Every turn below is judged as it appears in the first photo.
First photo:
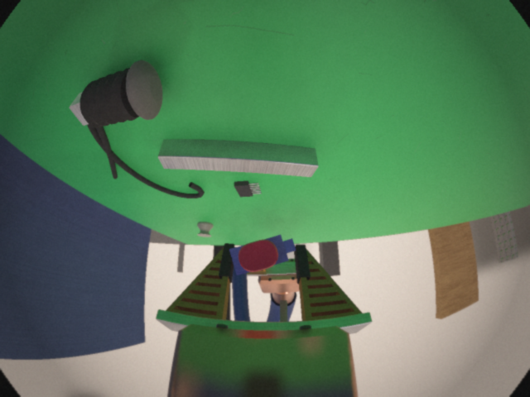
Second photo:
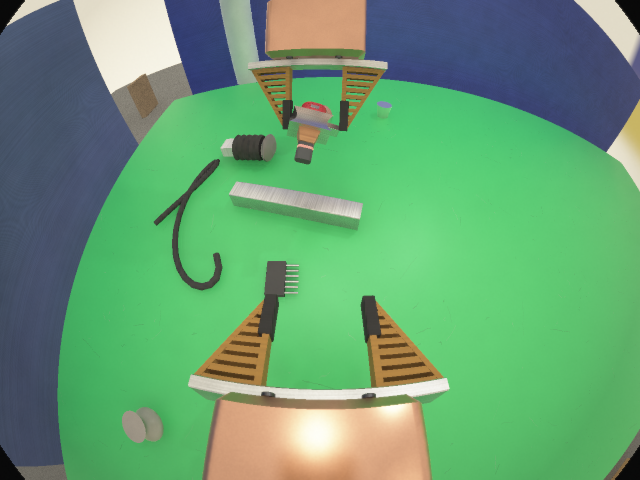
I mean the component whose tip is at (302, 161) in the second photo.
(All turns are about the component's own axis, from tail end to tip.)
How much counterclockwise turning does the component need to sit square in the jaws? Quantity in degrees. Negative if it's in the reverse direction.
-17

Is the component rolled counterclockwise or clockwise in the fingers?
Counterclockwise
